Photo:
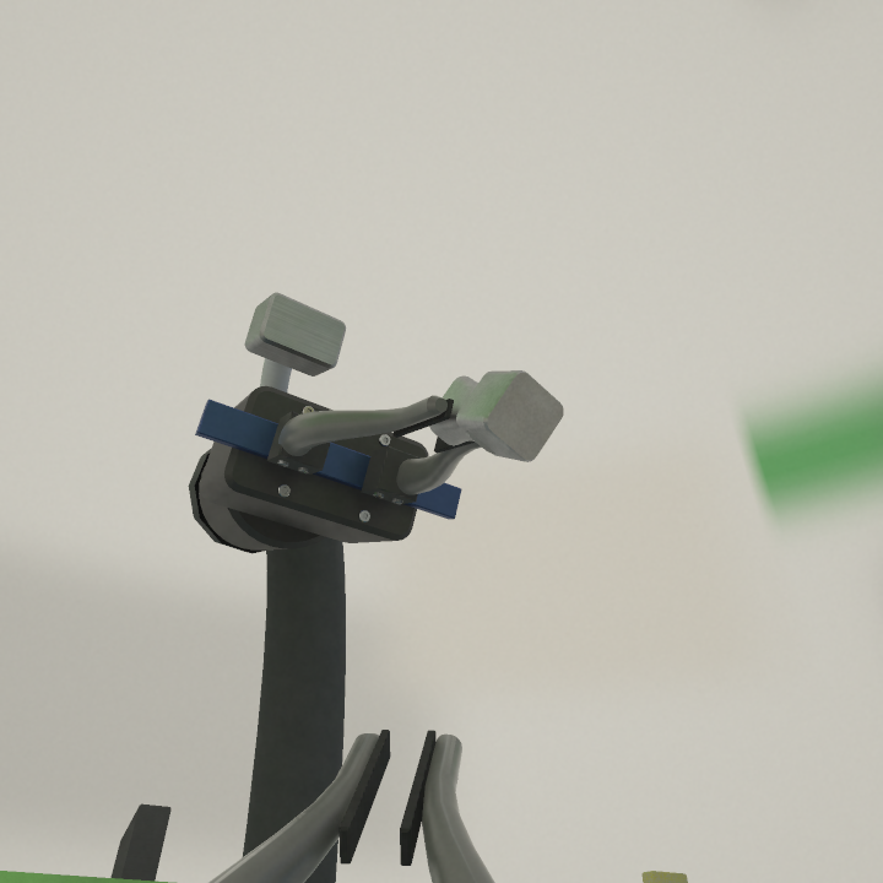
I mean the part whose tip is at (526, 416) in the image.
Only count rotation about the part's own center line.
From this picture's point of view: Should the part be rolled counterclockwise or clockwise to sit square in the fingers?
Counterclockwise
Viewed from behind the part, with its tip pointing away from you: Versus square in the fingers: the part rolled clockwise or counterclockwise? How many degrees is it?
17 degrees counterclockwise
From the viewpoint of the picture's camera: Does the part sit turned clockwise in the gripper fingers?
Yes
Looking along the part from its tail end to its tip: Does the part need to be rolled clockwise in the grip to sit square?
Yes
